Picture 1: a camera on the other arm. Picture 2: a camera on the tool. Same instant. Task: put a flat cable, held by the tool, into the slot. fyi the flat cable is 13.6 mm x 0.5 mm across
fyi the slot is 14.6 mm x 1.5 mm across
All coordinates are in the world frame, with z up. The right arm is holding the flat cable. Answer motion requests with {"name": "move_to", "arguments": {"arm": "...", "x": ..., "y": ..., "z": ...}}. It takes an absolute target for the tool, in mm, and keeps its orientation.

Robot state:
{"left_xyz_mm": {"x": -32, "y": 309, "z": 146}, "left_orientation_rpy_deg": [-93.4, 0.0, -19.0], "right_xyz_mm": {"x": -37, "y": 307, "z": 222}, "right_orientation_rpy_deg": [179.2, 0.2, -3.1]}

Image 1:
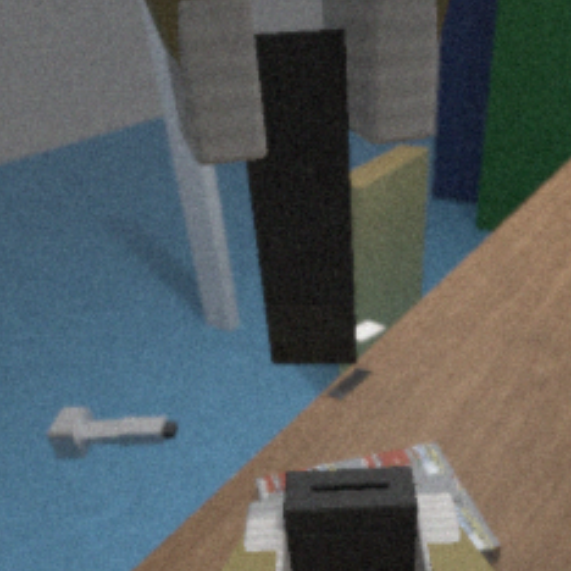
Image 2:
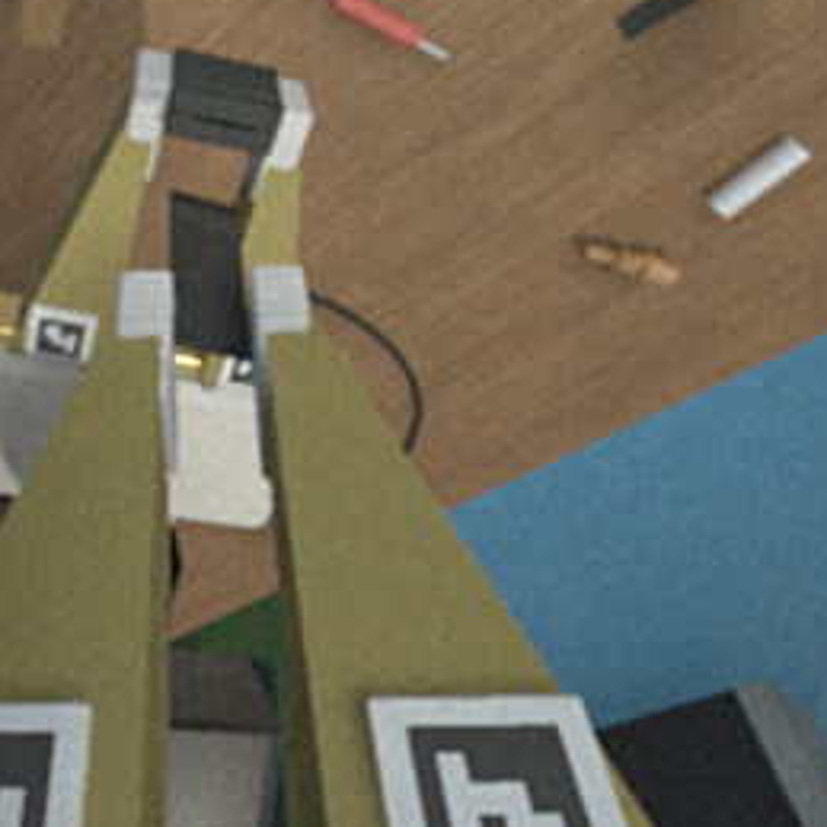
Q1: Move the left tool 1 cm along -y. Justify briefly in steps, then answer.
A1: Now at {"x": -32, "y": 309, "z": 146}
Move by {"x": 0, "y": -10, "z": 0}
x: -32 + 0 = -32
y: 309 - 10 = 299
z: 146 + 0 = 146
Final answer: {"name": "move_to", "arguments": {"arm": "left", "x": -32, "y": 299, "z": 146}}
